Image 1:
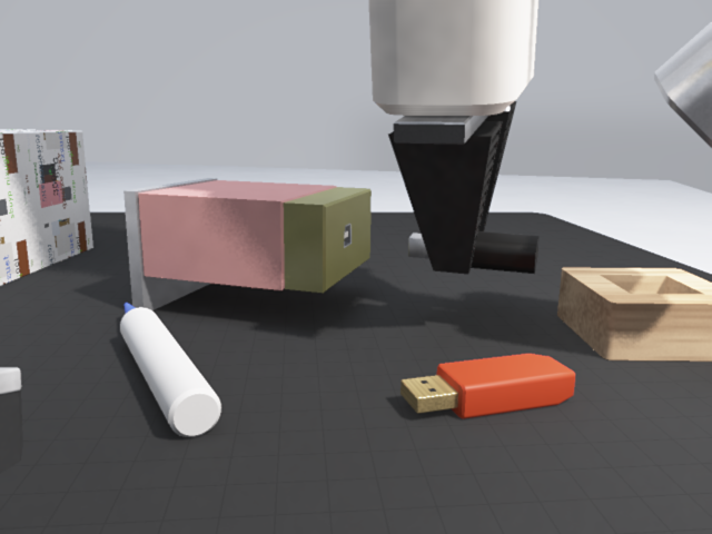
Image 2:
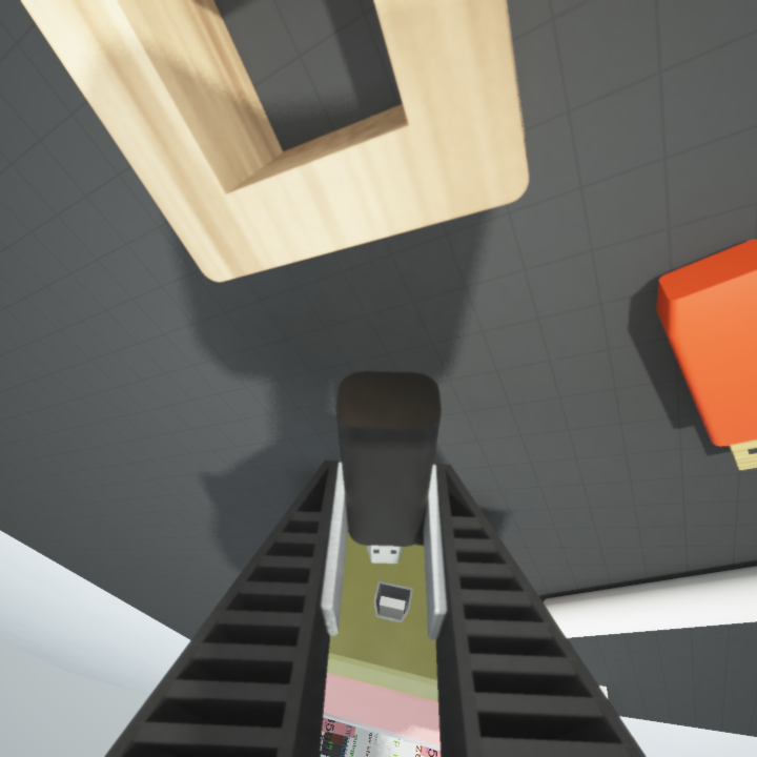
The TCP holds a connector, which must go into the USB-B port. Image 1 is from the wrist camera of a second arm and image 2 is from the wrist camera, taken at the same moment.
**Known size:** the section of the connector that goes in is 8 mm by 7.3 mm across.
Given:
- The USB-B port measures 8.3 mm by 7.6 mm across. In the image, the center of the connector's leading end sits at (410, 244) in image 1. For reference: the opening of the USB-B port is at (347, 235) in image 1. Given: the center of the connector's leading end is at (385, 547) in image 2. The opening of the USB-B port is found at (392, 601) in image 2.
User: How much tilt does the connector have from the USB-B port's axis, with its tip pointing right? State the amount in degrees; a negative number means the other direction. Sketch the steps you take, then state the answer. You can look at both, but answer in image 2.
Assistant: Tip at (385, 547)
30 mm back along its center line: (387, 467)
If it were straight, that would be at (379, 465)
The difference has a component of 7.8 px right
At about 5.81 px/mm, that's 7.8 / 5.81 = 1.3 mm
Its rear end leans asin(1.3 / 30) = 2° that way, so its tip points left
Answer: -2

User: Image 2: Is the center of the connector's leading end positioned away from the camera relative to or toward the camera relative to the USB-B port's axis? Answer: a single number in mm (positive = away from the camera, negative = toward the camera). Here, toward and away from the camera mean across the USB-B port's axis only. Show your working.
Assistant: Image 2: tip at (385, 547), USB-B port at (392, 601)
Image 1: tip at (410, 244), USB-B port at (347, 235)
Let g be the gap along the axis, d the offset away from image 2's camera, and s the offset to the right in image 2
s ≈ -0.8 mm
In image 2 it looks 10.7 mm out along the axis: 0.34 g + 0.94 d + 0.01 s = 10.7
In image 1 it looks 24.6 mm out along the axis: 0.95 g + 0.14 d - 0.27 s = 24.6
Solving: g = 25.3 mm, d = 2.2 mm
Answer: 2.2

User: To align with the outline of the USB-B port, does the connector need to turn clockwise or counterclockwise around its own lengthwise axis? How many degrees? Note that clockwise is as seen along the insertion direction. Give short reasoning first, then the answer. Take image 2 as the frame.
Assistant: Across its tip, its midline runs from (366, 546) to (403, 547)
Matched to the USB-B port, that would run from (367, 543) to (402, 551)
So it's rolled about 11° counterclockwise
Answer: Clockwise, 11 deg
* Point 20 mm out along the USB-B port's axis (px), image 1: (396, 238)
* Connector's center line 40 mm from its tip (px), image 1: (516, 253)
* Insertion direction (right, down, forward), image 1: [-0.95, -0.08, 0.29]
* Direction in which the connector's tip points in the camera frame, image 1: [-0.94, -0.09, 0.33]
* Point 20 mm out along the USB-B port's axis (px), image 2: (390, 568)
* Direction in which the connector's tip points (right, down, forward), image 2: [0.00, 0.73, 0.68]
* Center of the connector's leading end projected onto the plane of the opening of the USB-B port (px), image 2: (388, 592)
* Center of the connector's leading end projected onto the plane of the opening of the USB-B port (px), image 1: (348, 239)
